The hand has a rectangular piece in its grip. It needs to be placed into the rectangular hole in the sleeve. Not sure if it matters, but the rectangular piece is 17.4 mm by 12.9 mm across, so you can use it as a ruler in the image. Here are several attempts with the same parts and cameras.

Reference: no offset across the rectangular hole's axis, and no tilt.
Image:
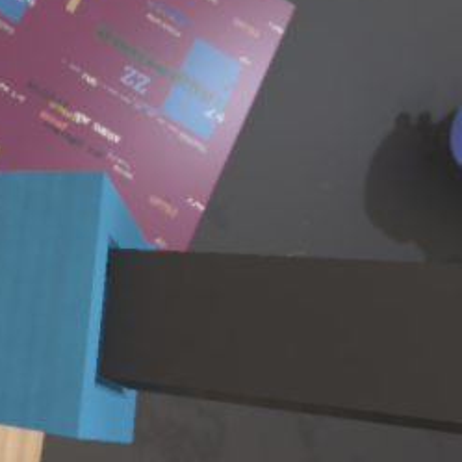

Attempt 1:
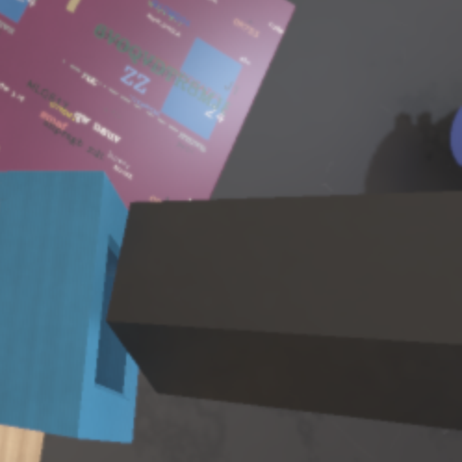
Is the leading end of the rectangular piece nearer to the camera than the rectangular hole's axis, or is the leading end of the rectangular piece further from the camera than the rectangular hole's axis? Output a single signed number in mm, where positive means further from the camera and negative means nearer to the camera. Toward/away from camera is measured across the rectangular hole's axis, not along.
-5
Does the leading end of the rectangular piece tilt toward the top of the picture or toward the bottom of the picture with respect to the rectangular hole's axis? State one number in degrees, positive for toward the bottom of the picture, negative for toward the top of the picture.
+2
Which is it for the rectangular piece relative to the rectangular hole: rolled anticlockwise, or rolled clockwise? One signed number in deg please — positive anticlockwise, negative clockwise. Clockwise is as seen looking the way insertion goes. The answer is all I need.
-17
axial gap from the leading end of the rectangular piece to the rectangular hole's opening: 3 mm

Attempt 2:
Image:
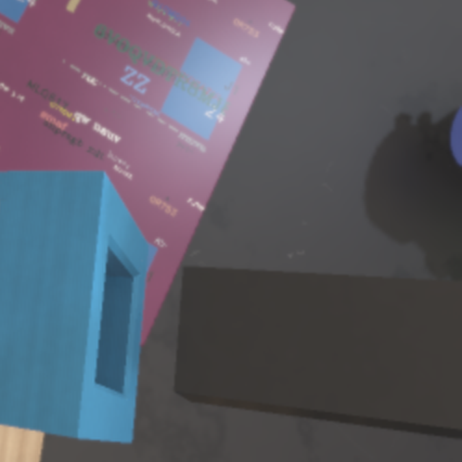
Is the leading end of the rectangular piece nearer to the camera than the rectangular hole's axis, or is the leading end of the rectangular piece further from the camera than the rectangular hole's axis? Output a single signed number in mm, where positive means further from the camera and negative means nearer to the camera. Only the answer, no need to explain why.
+6
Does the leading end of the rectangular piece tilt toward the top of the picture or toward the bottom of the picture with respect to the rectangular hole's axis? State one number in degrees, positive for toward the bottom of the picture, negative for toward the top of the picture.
0
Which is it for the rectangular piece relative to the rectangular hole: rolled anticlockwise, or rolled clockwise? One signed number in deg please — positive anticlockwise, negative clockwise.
0
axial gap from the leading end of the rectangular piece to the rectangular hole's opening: 6 mm

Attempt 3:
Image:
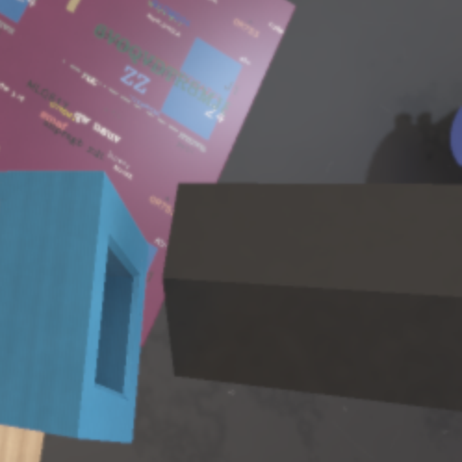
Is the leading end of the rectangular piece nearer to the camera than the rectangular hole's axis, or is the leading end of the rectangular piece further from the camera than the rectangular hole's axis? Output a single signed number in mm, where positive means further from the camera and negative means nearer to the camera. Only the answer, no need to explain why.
+2
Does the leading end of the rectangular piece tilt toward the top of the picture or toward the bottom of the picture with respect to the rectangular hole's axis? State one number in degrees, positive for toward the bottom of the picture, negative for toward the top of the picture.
0
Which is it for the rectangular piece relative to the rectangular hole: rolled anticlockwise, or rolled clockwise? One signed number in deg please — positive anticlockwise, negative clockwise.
-27
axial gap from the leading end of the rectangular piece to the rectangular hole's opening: 5 mm

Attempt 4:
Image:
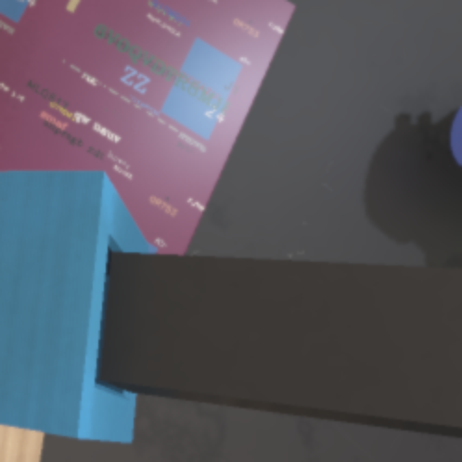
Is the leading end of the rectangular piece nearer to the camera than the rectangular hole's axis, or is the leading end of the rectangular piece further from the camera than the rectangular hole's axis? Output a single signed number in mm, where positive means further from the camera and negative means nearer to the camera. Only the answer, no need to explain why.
0
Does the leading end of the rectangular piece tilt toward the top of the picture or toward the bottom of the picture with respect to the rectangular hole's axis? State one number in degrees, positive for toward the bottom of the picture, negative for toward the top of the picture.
0
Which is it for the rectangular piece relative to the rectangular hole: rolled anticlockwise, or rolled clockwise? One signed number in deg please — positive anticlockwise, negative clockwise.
0
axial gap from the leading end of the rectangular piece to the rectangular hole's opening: 0 mm

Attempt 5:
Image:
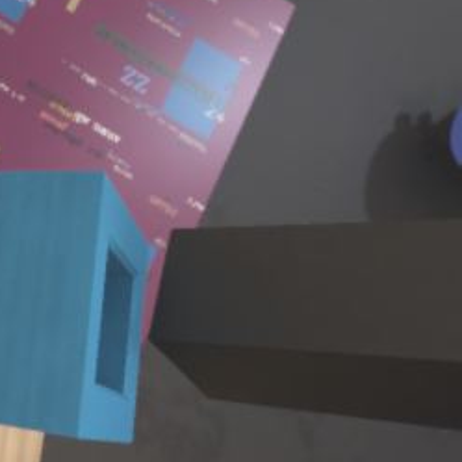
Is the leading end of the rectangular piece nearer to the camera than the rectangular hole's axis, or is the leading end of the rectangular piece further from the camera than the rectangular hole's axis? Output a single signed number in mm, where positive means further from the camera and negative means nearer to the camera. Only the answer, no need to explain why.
+6
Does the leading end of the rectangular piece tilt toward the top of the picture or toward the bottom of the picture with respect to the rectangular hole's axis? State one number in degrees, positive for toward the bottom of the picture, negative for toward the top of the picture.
+2
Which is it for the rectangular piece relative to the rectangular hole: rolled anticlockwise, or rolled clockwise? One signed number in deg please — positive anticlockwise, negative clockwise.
-14
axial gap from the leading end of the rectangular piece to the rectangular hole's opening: 6 mm

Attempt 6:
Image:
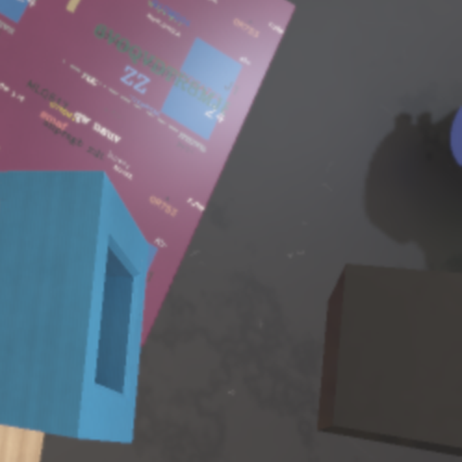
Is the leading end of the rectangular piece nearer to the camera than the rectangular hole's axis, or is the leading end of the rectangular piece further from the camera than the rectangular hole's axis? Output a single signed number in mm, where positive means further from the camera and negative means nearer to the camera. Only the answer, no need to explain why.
-6
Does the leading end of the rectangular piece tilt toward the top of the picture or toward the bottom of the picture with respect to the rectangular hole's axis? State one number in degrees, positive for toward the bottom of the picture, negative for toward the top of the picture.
-2
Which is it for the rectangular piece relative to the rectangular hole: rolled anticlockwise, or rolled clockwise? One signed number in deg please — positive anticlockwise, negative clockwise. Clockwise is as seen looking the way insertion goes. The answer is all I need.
0
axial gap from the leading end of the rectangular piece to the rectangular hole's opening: 19 mm
